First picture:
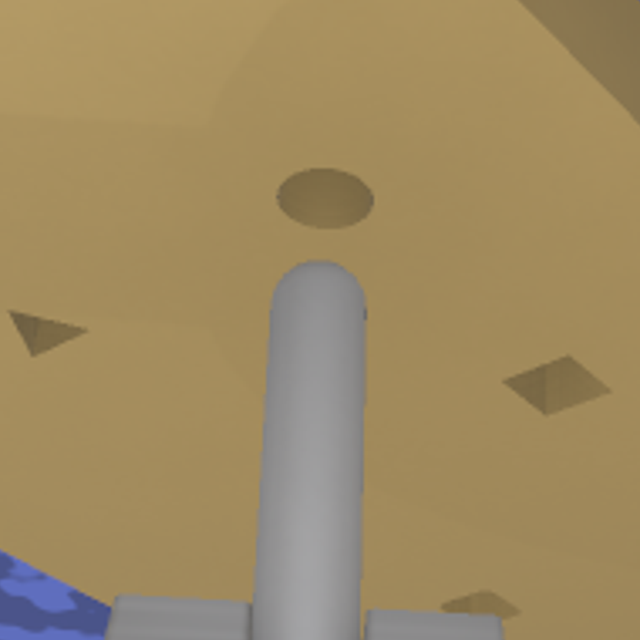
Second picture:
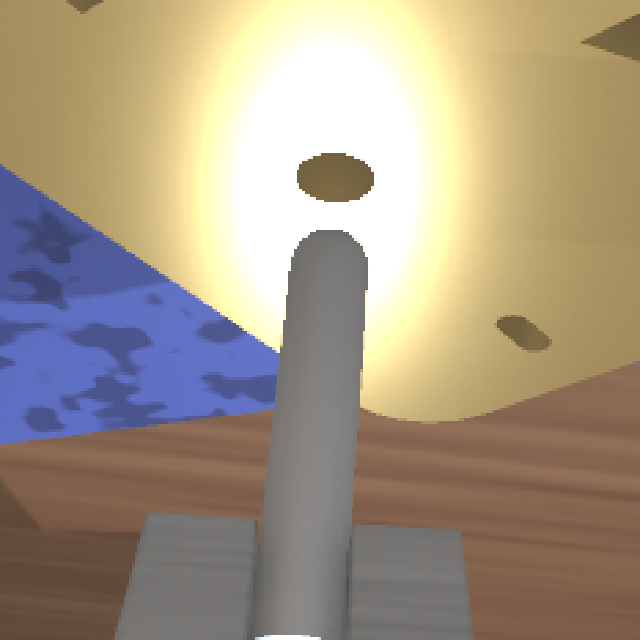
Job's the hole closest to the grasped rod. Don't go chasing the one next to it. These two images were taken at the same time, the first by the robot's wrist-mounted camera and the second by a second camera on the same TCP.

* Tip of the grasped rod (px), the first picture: [320, 270]
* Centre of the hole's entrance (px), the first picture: [325, 199]
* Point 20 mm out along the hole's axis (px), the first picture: [307, 457]
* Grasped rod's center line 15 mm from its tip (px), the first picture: [312, 470]
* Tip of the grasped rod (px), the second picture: [332, 236]
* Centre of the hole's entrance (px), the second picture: [335, 178]
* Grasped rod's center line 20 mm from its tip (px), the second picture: [311, 461]
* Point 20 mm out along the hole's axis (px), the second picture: [322, 389]
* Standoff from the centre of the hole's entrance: 6 mm
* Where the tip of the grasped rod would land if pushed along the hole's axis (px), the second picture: [335, 178]
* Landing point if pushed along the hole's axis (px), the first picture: [324, 199]
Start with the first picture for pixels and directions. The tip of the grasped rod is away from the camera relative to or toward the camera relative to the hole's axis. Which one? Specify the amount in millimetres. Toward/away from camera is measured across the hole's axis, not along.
0 mm
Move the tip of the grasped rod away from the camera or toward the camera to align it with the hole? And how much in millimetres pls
0 mm
